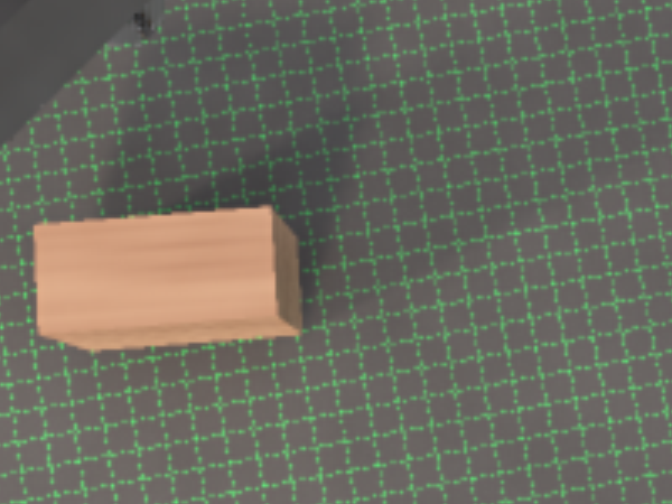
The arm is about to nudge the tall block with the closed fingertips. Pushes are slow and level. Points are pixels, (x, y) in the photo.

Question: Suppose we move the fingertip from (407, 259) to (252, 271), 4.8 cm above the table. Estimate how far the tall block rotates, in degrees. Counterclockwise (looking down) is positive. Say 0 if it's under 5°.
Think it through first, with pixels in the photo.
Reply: In the photo, it goes mostly left.
The center of mass is at (175, 282). Projected to the push's height, it's at (165, 276).
The push's line passes through the center of mass.
Pushing left, through the center of mass, slides it with almost no turn.
Answer: 0
